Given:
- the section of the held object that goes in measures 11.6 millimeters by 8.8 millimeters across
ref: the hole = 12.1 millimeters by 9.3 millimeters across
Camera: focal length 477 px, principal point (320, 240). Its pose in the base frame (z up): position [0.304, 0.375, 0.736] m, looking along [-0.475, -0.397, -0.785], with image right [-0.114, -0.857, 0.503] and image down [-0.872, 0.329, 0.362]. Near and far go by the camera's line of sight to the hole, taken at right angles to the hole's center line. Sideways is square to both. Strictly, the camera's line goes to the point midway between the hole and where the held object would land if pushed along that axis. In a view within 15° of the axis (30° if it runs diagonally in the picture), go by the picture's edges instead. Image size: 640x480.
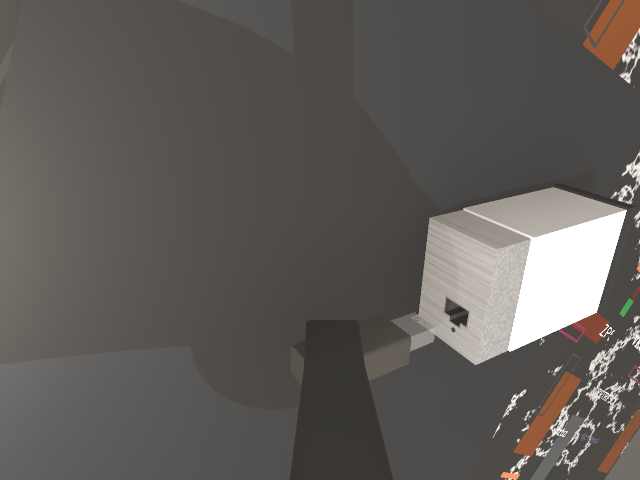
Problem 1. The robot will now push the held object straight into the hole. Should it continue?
No. Tilt the held object's tail end 2° away from the camera, pivoting on its tip. Shift the held object 0.1 cm up in the image. Then slide it straight in.
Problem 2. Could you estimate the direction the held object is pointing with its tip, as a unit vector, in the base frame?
[-0.16, -0.99, -0.03]
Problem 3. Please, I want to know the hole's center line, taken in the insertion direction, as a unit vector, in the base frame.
[-0.14, -0.99, 0.00]
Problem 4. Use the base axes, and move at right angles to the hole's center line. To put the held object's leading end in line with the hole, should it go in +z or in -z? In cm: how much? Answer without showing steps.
0.1 cm -z
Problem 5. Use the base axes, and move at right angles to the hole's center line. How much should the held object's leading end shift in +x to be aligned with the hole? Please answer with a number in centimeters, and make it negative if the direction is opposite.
0.1
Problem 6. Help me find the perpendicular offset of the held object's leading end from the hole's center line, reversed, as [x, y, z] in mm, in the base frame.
[0.8, -0.1, -0.7]
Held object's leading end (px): (424, 326)
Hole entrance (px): (456, 311)
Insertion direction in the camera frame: [0.86, -0.20, 0.46]
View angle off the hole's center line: 50°
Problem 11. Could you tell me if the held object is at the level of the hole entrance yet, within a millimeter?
No
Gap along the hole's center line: 1.7 cm
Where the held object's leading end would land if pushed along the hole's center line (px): (457, 314)
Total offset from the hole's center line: 0.1 cm
